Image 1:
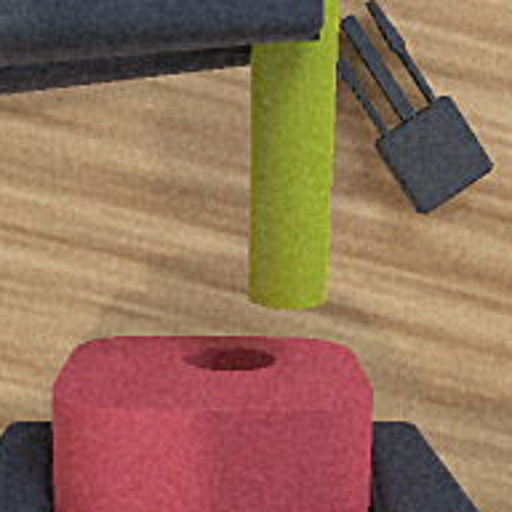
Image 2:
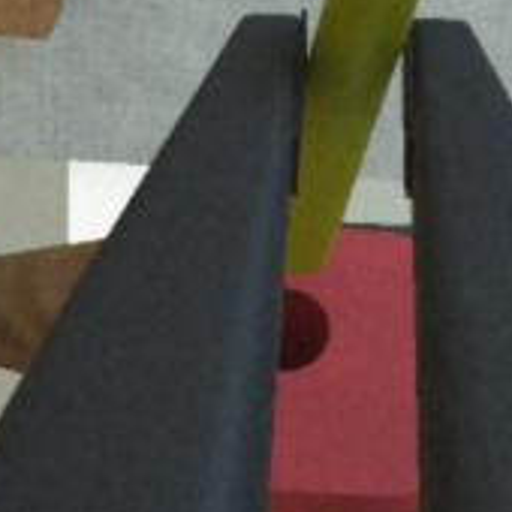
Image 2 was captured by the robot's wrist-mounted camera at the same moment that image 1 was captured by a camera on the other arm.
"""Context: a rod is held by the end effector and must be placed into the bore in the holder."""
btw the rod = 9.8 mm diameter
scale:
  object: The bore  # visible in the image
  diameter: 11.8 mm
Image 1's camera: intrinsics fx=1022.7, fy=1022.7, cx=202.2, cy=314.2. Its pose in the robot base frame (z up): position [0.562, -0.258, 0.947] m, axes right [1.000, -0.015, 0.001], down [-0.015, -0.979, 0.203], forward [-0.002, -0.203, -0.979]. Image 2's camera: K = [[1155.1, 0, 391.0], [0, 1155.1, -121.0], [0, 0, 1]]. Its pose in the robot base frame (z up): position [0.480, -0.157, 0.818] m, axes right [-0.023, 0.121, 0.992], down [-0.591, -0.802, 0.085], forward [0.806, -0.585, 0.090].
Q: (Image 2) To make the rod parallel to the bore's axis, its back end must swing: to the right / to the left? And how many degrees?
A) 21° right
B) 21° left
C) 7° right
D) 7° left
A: D
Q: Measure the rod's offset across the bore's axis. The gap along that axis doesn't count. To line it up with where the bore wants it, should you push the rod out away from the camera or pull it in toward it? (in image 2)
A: Pull in
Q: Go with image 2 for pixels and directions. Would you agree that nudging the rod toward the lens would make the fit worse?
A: No
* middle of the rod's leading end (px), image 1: [286, 297]
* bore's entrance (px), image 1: [230, 358]
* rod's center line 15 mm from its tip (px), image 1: [290, 177]
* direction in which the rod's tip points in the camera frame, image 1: [0.00, 0.95, 0.32]
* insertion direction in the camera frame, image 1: [-0.01, 0.98, 0.21]
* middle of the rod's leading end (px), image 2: [294, 243]
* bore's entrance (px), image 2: [284, 328]
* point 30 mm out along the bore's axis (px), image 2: [304, 169]
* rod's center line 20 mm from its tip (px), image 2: [327, 137]
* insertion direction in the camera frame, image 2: [-0.13, 0.81, 0.57]
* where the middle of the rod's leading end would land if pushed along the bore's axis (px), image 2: [289, 281]
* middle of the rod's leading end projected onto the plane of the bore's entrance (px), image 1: [285, 359]
